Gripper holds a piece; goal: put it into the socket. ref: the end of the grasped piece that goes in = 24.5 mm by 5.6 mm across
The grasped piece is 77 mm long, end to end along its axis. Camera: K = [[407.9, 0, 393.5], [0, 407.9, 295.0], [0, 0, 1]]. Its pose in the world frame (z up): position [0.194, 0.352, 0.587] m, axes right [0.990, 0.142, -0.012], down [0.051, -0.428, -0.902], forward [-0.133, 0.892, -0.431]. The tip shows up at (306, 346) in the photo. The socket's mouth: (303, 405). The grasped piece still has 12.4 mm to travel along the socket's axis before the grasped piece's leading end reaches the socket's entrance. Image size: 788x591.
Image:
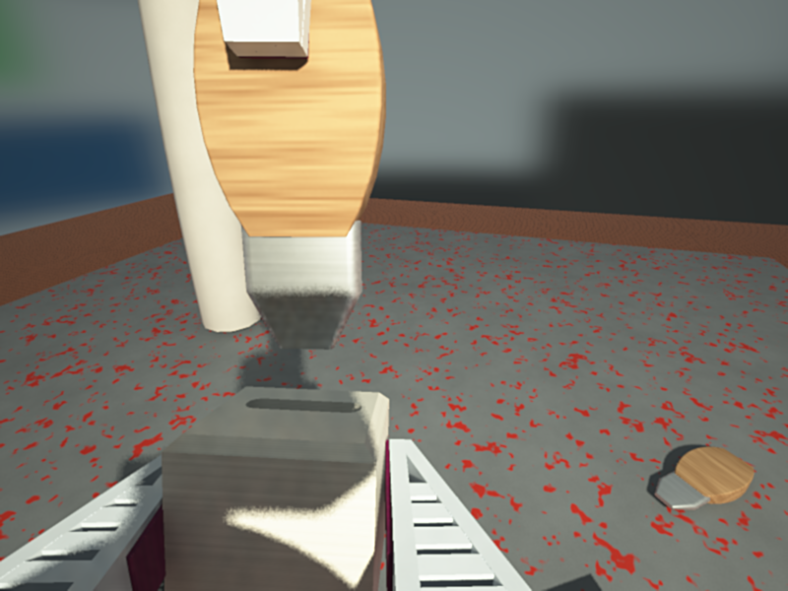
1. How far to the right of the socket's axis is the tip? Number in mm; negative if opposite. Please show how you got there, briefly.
Tip at (306, 346), socket at (303, 405)
Gap along the axis ≈ 12.4 mm
Pushed straight in, it lands at (306, 402)
Its miss has a component of 2.5 px to the right
Scale that way ≈ 4.7 px/mm
Offset = 2.5 / 4.7 = 0.5 mm
Answer: 0.5
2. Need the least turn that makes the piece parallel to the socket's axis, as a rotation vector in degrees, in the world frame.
[-7, 0, 0]
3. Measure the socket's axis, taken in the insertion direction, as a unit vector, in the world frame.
[0.01, -0.35, -0.94]
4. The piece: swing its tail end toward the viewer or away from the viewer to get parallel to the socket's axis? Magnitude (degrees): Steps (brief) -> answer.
If it were straight, the piece would be seen about 78° from end-on
It's seen about 71° from end-on
Its tail end leans 78 - 71 = 7° toward the viewer, so its tip points away from the viewer
Answer: Away, 7 degrees
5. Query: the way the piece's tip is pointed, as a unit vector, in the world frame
[0.02, -0.23, -0.97]
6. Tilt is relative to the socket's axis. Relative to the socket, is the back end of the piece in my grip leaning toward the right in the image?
No
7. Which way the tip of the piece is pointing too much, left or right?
It points too much to the right.
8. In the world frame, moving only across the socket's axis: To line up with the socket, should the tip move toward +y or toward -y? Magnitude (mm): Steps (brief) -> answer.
Move to the right ≈ -0.5 mm, along [0.94, 0.32, -0.11]
Move away from the viewer ≈ -1.9 mm, along [-0.34, 0.88, -0.33]
y: -0.5 × 0.32 + -1.9 × 0.88 = -1.8 mm
Answer: -y, 1.8 mm
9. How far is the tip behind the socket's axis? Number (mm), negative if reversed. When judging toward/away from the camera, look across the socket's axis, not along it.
1.9
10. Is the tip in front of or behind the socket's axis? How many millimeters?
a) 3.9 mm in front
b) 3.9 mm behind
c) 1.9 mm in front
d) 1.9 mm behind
d
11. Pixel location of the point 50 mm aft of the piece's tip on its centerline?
(295, 99)
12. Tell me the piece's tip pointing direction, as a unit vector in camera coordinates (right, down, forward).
[0.00, 0.98, 0.21]
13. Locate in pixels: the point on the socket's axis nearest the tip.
(304, 348)
